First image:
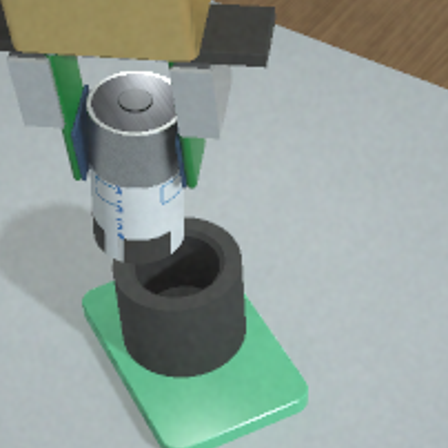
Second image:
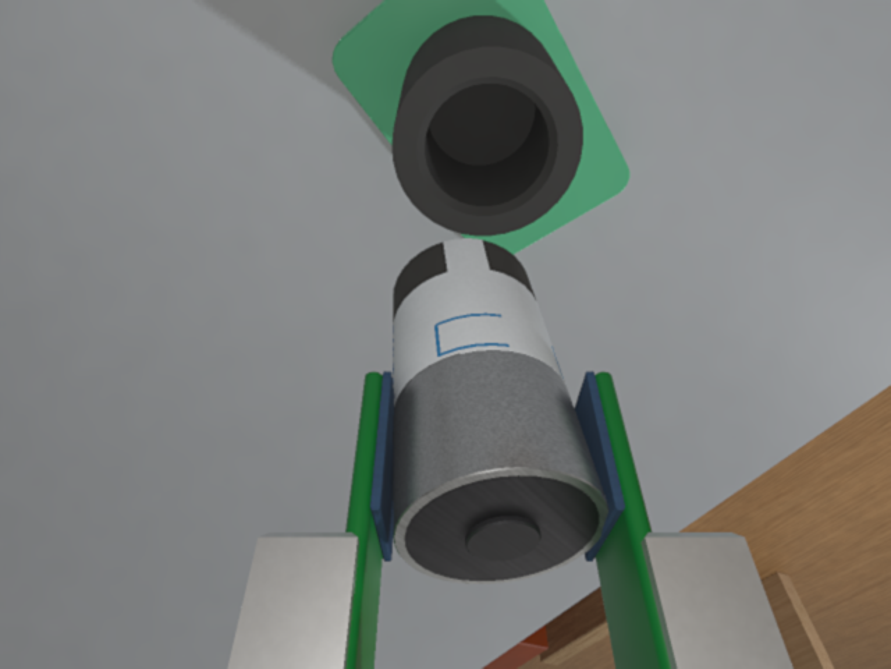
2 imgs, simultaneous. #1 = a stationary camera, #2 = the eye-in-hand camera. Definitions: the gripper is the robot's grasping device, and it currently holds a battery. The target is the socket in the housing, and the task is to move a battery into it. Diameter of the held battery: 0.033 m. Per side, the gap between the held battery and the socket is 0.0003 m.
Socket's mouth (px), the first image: x=177, y=262
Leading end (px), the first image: x=139, y=231
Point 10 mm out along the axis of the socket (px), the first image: x=175, y=244
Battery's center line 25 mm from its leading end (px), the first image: x=137, y=181
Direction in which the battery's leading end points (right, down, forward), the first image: [-0.02, 0.66, 0.75]
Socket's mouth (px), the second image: x=487, y=152
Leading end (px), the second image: x=461, y=298
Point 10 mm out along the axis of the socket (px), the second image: x=489, y=167
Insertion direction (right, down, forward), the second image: [0.00, -0.65, 0.76]
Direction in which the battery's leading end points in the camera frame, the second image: [-0.08, -0.64, 0.76]
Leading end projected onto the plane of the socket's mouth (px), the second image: x=458, y=223
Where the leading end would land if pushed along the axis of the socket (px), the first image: x=148, y=300
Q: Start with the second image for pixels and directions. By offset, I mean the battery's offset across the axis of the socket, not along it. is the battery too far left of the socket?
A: yes
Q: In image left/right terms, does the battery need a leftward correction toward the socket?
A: No
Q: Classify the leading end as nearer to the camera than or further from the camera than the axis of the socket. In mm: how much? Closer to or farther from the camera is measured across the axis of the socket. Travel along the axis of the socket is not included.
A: 20.1 mm further
